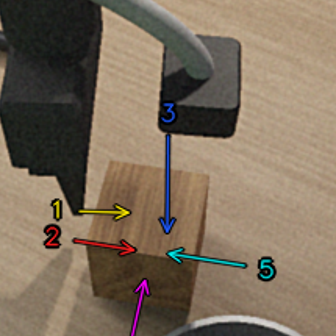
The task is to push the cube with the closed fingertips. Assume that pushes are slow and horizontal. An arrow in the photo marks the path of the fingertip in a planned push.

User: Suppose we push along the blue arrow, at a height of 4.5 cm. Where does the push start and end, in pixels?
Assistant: From (168, 135) to (167, 231)

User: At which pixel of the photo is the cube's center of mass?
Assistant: (150, 236)

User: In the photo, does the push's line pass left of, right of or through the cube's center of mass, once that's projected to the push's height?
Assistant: Right of it

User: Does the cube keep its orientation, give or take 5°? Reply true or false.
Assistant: false
